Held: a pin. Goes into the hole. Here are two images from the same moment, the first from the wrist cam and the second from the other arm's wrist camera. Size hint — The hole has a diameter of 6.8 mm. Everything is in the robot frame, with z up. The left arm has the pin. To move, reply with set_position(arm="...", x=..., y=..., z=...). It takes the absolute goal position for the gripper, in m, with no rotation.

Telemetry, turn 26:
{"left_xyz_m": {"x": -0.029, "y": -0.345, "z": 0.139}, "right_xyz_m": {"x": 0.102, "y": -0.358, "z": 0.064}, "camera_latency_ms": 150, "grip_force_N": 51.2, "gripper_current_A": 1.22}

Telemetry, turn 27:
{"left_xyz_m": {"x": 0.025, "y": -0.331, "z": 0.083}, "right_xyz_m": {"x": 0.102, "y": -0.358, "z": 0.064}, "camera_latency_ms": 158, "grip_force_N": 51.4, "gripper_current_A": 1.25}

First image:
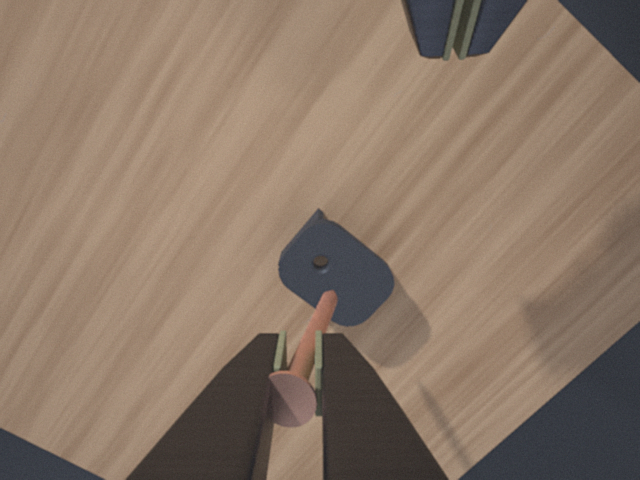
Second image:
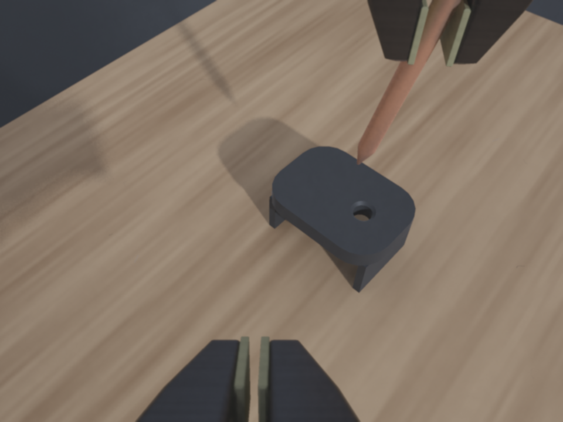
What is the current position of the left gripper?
{"x": 0.025, "y": -0.331, "z": 0.083}
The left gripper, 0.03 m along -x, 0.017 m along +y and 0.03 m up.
set_position(arm="left", x=-0.005, y=-0.314, z=0.113)
